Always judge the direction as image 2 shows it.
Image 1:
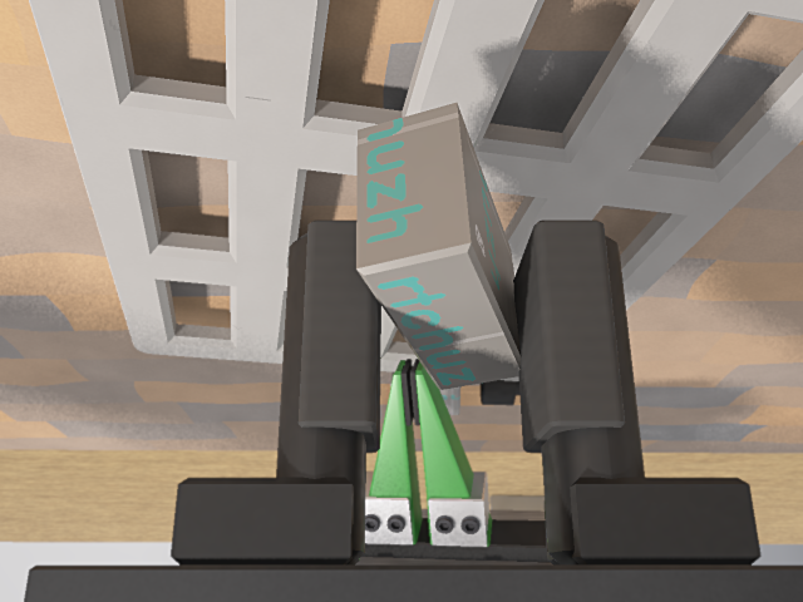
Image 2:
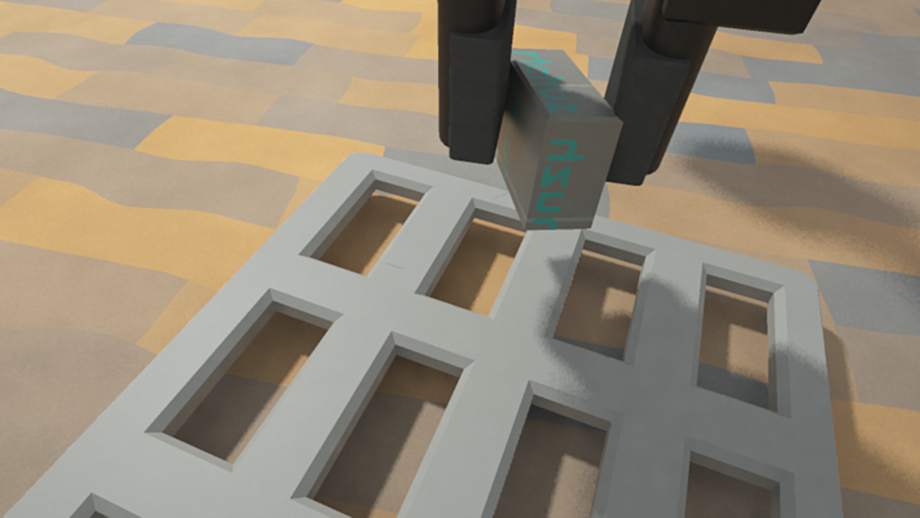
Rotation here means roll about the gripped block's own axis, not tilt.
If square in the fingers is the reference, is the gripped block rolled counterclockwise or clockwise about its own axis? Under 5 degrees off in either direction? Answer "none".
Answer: Counterclockwise

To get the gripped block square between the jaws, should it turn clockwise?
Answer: Yes

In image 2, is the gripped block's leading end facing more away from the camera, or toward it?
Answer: Away
